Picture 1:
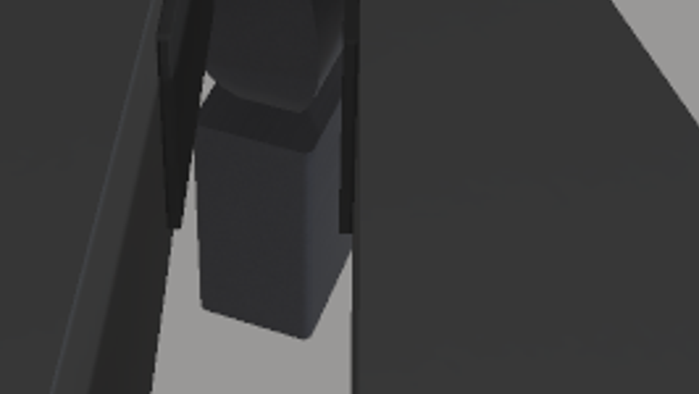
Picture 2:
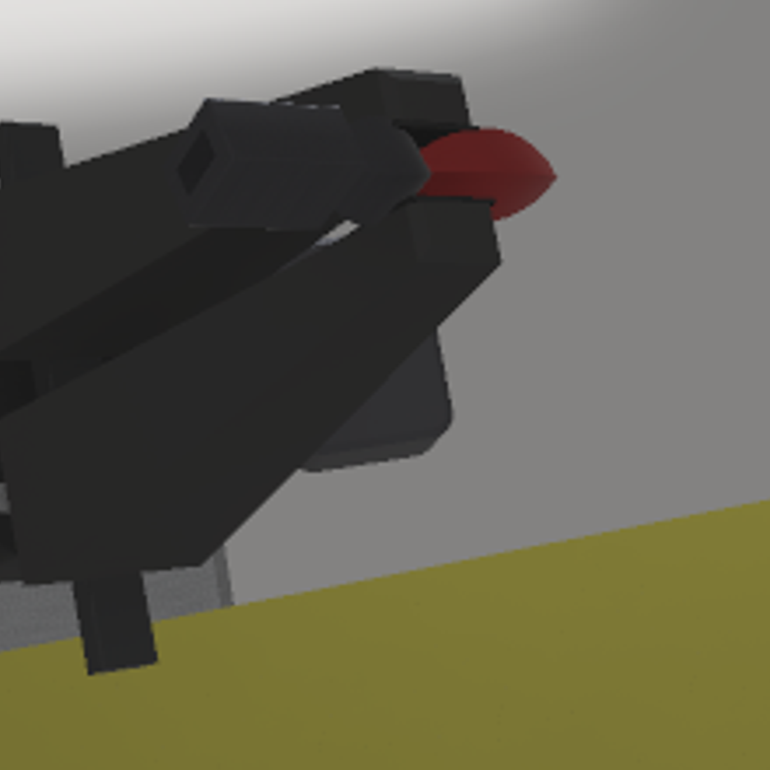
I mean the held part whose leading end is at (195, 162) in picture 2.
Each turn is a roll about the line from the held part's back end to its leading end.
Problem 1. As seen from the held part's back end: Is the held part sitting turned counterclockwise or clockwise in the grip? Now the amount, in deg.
Clockwise, 19°
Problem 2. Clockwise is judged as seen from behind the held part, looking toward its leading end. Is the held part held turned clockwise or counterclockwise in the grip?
Clockwise
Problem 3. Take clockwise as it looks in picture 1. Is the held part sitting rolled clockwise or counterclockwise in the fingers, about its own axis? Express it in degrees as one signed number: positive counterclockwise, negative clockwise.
-19
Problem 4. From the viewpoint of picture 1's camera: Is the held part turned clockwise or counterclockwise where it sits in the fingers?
Clockwise
